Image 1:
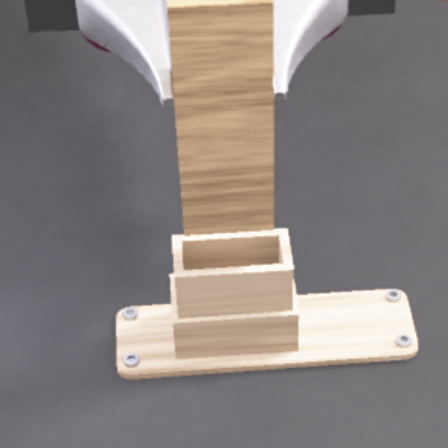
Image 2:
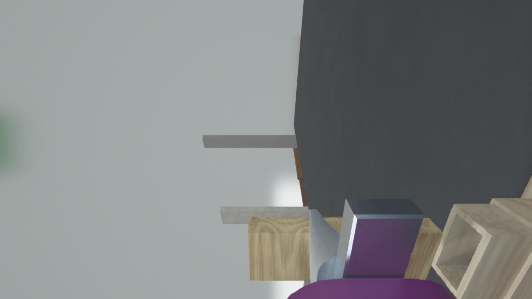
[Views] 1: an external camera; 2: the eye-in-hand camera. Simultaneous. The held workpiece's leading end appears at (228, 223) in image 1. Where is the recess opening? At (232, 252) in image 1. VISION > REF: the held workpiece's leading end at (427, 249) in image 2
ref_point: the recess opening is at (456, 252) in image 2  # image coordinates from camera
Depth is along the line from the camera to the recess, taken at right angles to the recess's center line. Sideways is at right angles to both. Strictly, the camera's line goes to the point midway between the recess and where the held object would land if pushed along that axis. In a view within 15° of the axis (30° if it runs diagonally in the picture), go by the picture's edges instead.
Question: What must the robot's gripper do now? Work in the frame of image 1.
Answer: It's lined up and straight, so slide it straight in.

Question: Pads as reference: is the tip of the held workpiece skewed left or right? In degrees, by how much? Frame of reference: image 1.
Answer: 0°
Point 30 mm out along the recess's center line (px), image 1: (229, 185)
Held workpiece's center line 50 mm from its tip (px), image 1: (223, 101)
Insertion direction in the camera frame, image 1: [-0.01, 0.67, 0.74]
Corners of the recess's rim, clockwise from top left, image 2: (456, 213), (482, 235), (456, 291), (435, 264)
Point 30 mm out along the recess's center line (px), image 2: (395, 252)
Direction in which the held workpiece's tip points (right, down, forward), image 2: [1.00, 0.00, 0.00]
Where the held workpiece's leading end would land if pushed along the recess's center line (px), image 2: (456, 249)
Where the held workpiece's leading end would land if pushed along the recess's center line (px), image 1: (229, 253)
